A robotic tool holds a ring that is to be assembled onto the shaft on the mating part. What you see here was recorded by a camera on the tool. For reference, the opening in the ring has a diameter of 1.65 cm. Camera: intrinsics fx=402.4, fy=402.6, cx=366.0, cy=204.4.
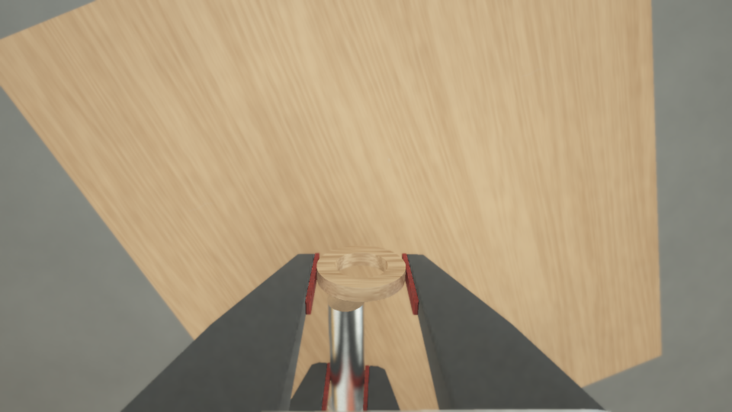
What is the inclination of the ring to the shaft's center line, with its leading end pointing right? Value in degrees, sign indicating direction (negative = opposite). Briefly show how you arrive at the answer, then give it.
Leading end at (361, 278)
10 mm back along its center line: (361, 249)
If it were straight, that would be at (361, 250)
The difference has a component of 0.6 px right
At about 3.3 px/mm, that's 0.6 / 3.3 = 0.2 mm
Its back end leans asin(0.2 / 10) = 1° that way, so its leading end points left
Final answer: -1
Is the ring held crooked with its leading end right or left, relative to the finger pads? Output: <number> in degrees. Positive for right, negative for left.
0
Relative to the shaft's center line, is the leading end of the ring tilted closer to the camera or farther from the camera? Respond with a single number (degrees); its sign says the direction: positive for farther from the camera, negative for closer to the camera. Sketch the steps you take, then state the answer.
Leading end at (361, 278)
10 mm back along its center line: (361, 249)
If it were straight, that would be at (361, 250)
The difference has a component of 1.7 px farther from the camera
At about 1.74 px/mm, that's 1.7 / 1.74 = 1.0 mm
Its back end leans asin(1.0 / 10) = 6° that way, so its leading end points closer to the camera
Final answer: -6
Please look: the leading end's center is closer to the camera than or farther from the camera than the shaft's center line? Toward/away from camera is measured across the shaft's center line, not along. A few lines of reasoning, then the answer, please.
Leading end at (361, 278), shaft at (346, 299)
Gap along the axis ≈ 8.7 mm
Pushed straight on, it lands at (361, 300)
Its miss has a component of 1.8 px closer to the camera
Scale that way ≈ 1.98 px/mm
Offset = 1.8 / 1.98 = 0.9 mm
Final answer: closer
